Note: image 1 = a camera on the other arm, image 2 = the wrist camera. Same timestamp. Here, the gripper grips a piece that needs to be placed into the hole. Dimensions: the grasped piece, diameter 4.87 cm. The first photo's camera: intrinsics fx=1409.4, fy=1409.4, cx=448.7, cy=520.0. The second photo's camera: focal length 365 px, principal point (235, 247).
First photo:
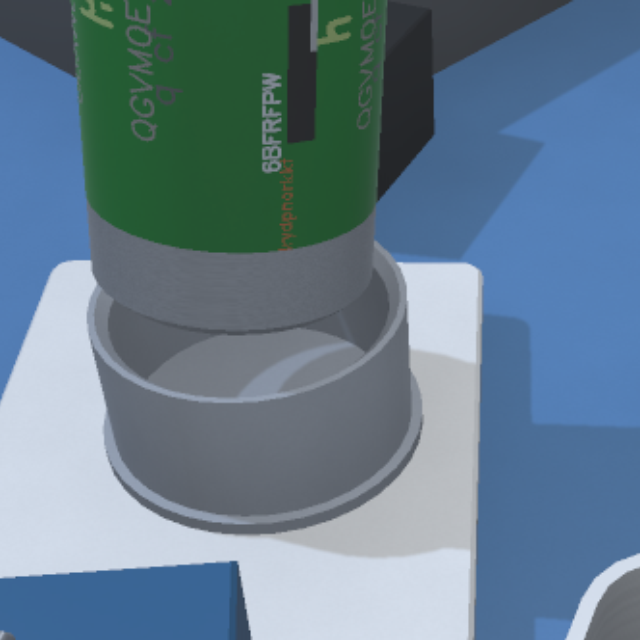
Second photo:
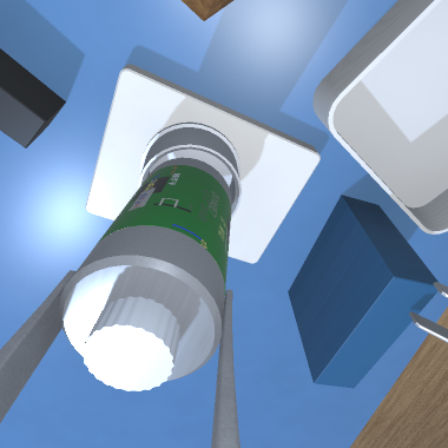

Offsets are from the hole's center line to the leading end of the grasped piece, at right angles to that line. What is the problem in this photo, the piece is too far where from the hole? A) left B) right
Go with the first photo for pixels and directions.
A

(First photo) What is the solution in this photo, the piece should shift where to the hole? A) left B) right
B

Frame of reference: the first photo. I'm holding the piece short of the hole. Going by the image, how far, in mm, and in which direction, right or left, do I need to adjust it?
2 mm, right

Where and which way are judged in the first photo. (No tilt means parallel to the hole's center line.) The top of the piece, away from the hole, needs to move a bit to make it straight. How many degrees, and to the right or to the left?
7° to the left

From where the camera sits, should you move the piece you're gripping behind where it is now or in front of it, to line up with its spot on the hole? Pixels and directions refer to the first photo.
In front

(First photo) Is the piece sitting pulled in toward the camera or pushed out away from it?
Pushed out away from the camera, 1 mm.

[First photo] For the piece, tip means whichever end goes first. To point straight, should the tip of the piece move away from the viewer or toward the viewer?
away

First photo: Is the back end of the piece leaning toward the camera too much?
No
